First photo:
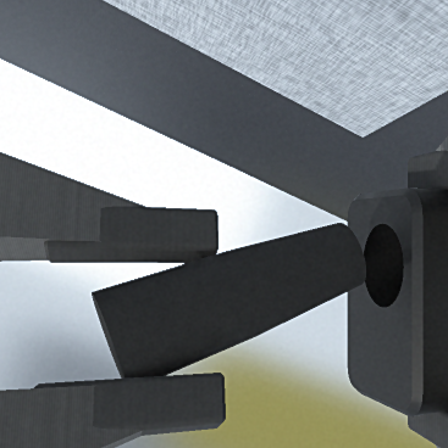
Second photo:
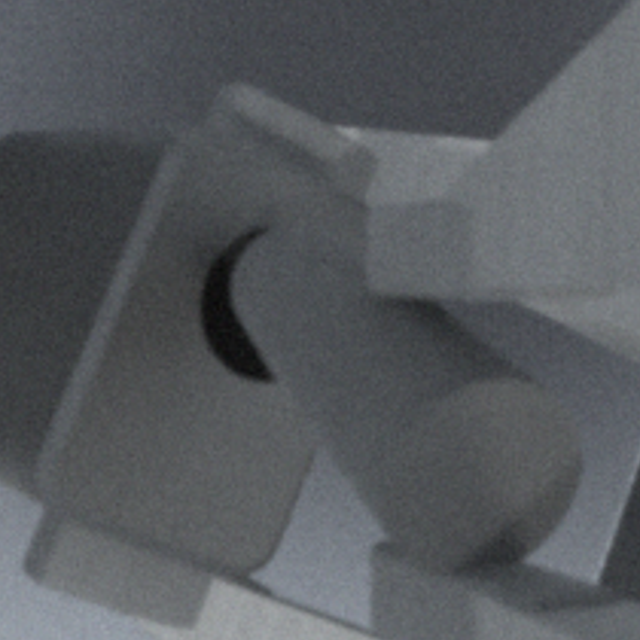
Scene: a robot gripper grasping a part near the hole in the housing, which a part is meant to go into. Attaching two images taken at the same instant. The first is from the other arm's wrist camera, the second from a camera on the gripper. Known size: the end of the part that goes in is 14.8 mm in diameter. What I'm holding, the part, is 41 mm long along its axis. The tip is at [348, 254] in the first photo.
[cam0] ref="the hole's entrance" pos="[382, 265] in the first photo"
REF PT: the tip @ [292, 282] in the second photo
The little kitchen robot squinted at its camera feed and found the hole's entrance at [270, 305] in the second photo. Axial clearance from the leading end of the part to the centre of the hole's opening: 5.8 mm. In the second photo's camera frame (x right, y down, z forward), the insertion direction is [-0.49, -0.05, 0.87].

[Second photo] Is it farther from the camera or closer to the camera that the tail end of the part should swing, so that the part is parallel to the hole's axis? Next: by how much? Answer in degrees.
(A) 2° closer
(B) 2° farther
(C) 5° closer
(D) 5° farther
D
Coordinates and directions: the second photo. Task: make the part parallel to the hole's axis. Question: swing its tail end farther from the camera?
Yes
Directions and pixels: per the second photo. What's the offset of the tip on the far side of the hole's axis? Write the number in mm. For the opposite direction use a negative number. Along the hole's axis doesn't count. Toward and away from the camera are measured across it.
-1.2
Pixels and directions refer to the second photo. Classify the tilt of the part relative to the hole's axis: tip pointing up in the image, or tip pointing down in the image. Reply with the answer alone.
Up
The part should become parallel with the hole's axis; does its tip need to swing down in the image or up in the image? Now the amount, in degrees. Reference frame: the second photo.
17° down
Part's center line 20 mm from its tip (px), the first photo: [242, 293]
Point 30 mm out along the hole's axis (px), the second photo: [444, 337]
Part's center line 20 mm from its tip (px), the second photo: [373, 366]
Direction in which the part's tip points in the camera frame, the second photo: [-0.35, -0.32, 0.88]
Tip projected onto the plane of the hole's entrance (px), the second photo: [263, 278]
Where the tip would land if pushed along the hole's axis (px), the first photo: [377, 253]
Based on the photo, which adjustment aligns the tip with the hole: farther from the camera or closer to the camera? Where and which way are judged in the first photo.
Closer
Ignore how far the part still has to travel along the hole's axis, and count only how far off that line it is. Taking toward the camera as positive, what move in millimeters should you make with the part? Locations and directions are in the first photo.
1.7 mm
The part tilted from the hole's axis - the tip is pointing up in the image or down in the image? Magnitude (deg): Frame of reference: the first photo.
18° up
